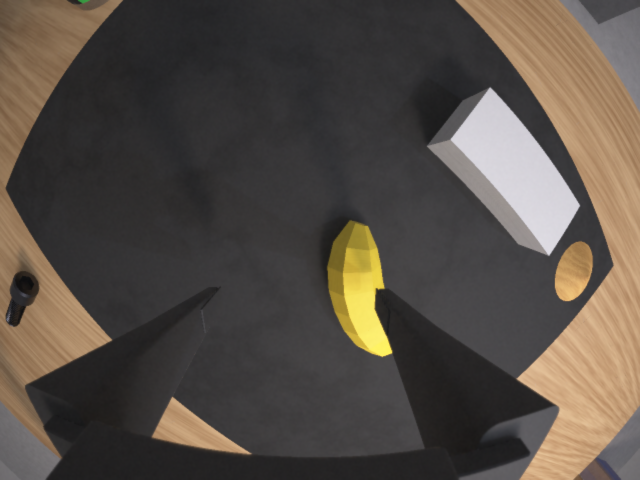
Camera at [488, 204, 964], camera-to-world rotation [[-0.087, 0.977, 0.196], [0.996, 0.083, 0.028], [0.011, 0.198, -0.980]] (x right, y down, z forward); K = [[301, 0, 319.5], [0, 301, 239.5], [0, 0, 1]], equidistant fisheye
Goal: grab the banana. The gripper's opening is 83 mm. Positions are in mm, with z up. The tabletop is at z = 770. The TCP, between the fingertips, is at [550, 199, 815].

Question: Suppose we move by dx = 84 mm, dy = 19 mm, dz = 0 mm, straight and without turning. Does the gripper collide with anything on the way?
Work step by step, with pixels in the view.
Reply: Path of the gripper's tip: [297, 299] to [319, 415]
Height above the table: 45 mm to 45 mm
Nothing is in the way.
Answer: No.

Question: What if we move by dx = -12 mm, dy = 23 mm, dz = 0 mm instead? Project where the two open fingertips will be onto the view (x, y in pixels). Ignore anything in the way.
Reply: [263, 280] and [418, 279]

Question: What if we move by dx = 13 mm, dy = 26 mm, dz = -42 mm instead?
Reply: [276, 295] and [396, 294]

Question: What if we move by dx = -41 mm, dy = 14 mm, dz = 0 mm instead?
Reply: [249, 225] and [411, 225]

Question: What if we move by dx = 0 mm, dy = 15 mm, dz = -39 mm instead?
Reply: [260, 277] and [385, 277]
